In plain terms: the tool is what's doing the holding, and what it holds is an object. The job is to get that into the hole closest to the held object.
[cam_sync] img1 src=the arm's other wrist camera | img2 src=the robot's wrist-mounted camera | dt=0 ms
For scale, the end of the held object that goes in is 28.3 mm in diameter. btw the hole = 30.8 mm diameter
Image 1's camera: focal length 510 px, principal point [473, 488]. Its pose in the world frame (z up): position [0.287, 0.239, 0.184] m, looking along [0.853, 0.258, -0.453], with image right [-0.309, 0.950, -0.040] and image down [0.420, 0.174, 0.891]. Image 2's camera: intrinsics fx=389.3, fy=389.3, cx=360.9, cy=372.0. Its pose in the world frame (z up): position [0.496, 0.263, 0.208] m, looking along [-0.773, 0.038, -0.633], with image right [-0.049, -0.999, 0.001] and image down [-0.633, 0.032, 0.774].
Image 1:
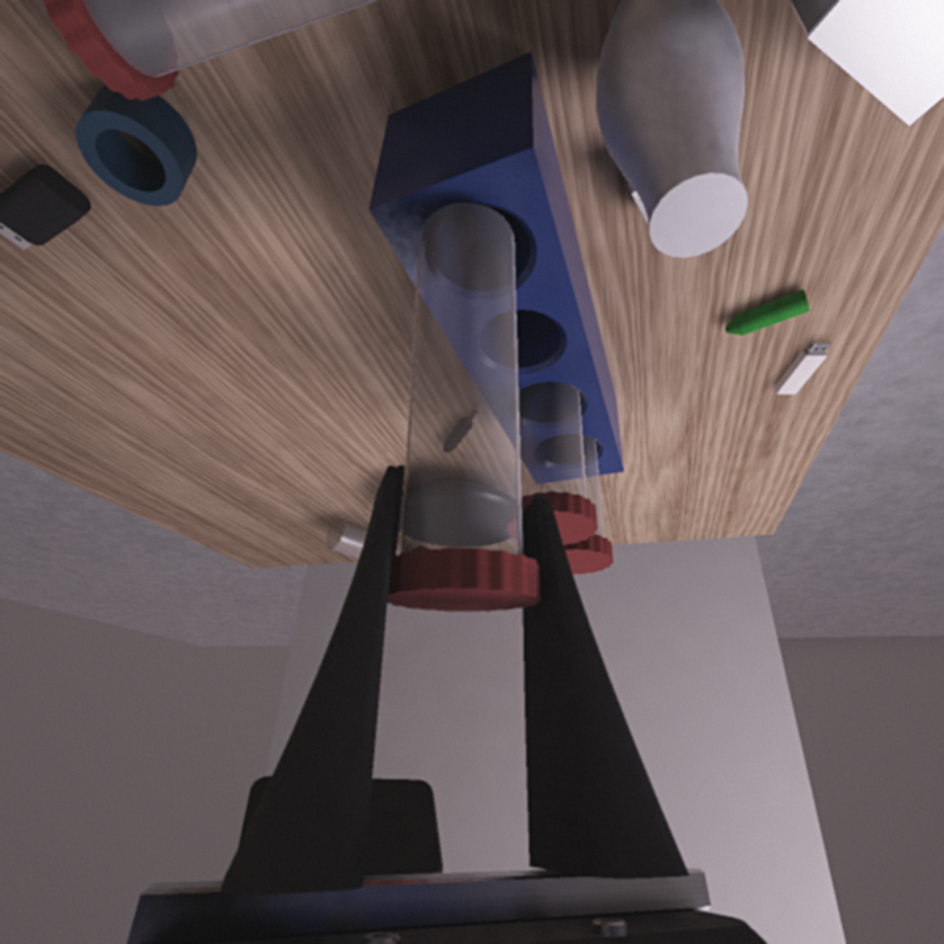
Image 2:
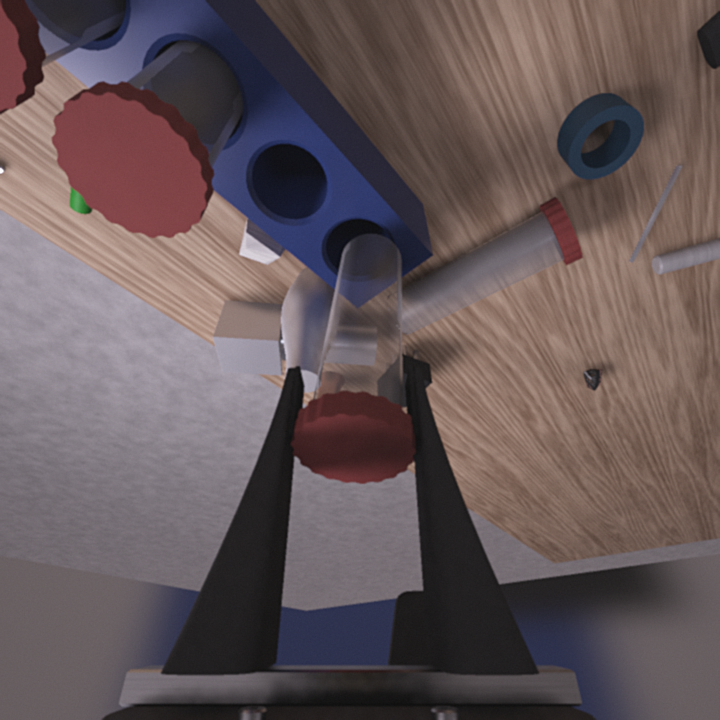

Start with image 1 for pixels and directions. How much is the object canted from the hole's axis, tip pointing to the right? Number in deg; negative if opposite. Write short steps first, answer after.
Tip at [466, 241]
50 mm back along its center line: [464, 386]
If it were straight, that would be at [457, 374]
The difference has a component of 7.3 px to the right
At about 3.87 px/mm, that's 7.3 / 3.87 = 1.9 mm
Its back end leans asin(1.9 / 50) = 2° that way, so its tip points to the left
=> -2
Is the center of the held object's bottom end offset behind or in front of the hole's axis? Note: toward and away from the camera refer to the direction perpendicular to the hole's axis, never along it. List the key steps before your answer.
Image 1: tip at [466, 241], hole at [480, 256]
Image 2: tip at [371, 261], hole at [358, 251]
Let g be the gap along the axis, d the offset away from image 1's camera, and s the offset to the right in image 1
s ≈ -4.5 mm
In image 1 it looks -3.7 mm out along the axis: 0.62 g + 0.78 d + 0.02 s = -3.7
In image 2 it looks 4.3 mm out along the axis: 0.55 g - 0.79 d + 0.27 s = 4.3
Solving: g = 1.6 mm, d = -5.9 mm
=> in front
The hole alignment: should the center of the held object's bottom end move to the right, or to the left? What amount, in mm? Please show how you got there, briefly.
Tip at [466, 241], hole at [480, 256]
Gap along the axis ≈ 1.6 mm
Pushed straight in, it lands at [466, 238]
Its miss has a component of 14.8 px to the left
Scale that way ≈ 3.28 px/mm
Offset = 14.8 / 3.28 = 4.5 mm
=> right, 4.5 mm
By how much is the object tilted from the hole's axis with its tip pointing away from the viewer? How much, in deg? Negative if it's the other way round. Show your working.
If it were straight, the object would be seen about 37° from end-on
It's seen about 43° from end-on
Its back end leans 43 - 37 = 6° away from the viewer, so its tip points toward the viewer
=> -6
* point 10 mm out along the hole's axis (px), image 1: [479, 278]
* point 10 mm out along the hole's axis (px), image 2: [358, 264]
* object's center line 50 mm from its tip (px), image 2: [365, 328]
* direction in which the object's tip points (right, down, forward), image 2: [0.07, -0.71, 0.70]
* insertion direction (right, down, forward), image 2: [0.00, -0.77, 0.63]
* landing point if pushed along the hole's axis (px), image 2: [371, 259]
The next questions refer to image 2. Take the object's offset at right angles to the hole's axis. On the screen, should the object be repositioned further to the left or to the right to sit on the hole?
It should be repositioned further to the left.
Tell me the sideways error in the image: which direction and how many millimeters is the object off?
Right, 6.0 mm
